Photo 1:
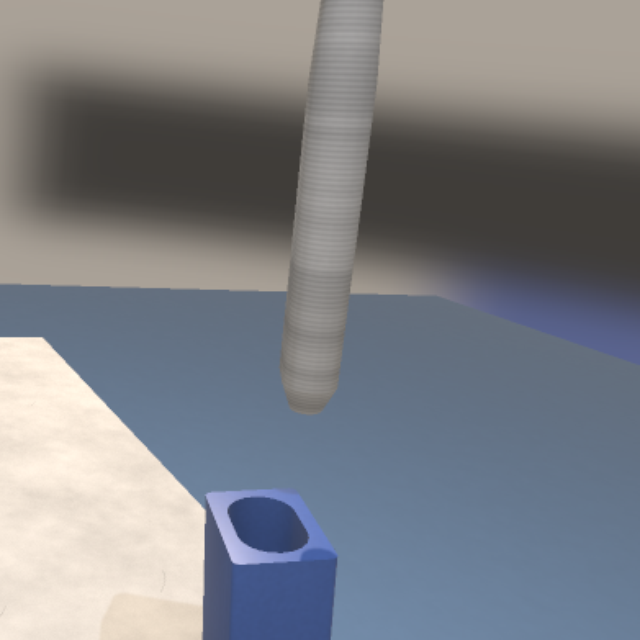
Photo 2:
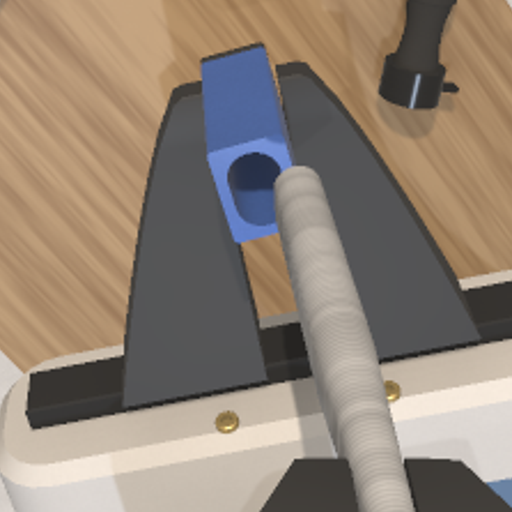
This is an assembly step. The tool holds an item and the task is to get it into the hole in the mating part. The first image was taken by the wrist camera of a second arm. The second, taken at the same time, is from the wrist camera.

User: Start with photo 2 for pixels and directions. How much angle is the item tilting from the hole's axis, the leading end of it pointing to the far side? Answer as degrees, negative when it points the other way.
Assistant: -2
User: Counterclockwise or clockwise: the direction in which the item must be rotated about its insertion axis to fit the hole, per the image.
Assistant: counterclockwise
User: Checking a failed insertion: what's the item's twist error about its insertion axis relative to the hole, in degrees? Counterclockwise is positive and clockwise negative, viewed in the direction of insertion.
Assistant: -12°
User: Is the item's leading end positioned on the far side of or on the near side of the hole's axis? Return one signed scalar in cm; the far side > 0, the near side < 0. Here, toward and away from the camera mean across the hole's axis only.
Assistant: -0.77
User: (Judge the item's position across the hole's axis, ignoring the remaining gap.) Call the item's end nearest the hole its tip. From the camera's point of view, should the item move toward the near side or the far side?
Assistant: Toward the far side.
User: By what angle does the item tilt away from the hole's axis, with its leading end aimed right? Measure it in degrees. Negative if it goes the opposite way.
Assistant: -2
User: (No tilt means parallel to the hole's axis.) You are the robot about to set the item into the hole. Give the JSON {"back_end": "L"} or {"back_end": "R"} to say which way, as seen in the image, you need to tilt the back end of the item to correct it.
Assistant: {"back_end": "L"}
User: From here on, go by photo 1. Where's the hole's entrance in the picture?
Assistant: (266,523)
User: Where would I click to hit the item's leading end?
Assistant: (304,403)
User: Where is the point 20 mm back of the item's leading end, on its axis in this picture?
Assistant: (321,259)
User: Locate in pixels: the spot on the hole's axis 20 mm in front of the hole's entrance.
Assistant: (274,380)
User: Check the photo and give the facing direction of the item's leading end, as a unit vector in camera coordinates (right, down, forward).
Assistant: [-0.02, 0.94, 0.34]
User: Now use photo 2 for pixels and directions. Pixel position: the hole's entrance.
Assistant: (258,189)
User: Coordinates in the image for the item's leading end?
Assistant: (294,187)
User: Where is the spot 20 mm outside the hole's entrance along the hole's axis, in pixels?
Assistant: (268,257)
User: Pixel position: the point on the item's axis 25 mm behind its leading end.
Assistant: (322,288)
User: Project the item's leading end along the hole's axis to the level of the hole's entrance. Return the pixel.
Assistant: (285,144)
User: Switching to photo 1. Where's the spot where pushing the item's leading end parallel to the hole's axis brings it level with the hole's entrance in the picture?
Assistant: (298,495)
